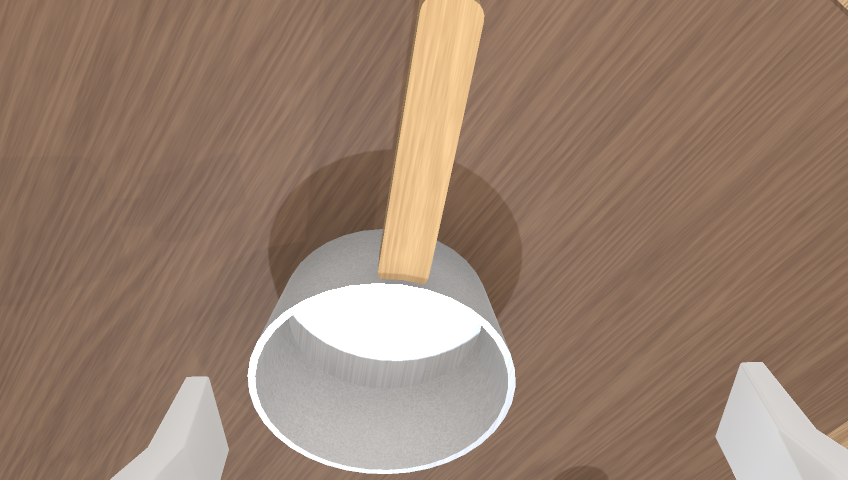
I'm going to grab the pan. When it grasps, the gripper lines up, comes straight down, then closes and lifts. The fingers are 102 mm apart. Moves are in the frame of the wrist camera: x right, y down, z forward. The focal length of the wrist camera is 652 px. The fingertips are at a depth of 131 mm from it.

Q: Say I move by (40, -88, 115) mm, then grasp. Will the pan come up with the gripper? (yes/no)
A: no
